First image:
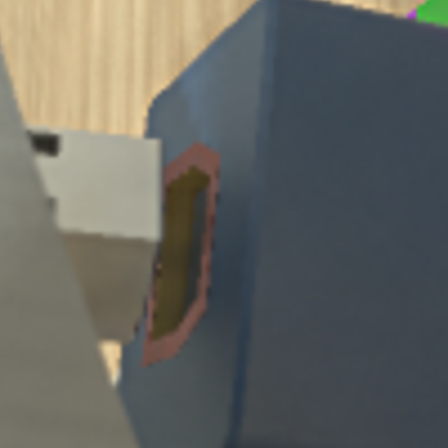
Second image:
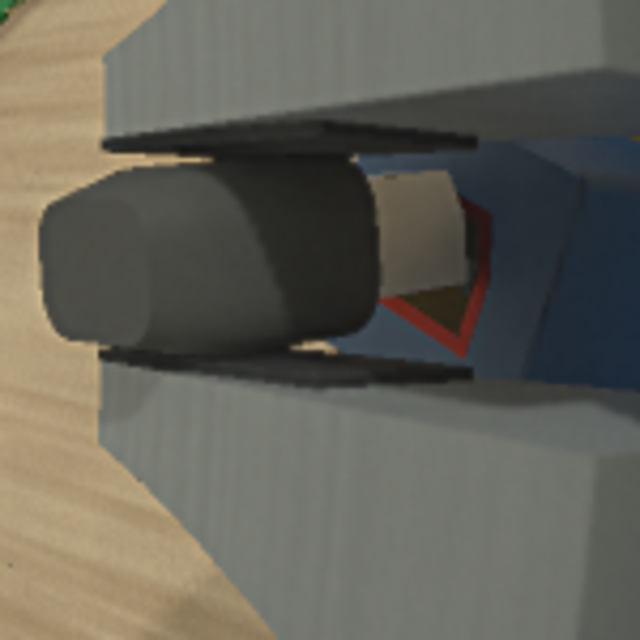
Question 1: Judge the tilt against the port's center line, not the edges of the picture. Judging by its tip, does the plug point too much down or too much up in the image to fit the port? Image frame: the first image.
up
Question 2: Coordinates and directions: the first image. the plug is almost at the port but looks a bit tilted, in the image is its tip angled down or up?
its tip is angled up.
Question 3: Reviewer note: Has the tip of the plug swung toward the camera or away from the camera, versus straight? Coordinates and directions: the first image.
The tip has swung 6° toward the camera.
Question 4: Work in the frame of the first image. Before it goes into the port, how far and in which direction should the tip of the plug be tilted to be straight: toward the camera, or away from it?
6° away from the camera
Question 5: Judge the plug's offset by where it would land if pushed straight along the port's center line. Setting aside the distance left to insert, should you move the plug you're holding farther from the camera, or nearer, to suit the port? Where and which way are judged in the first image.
Farther
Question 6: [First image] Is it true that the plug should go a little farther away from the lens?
Yes
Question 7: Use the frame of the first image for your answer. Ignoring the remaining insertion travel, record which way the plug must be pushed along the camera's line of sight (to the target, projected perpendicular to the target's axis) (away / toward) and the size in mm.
Away, 2.4 mm
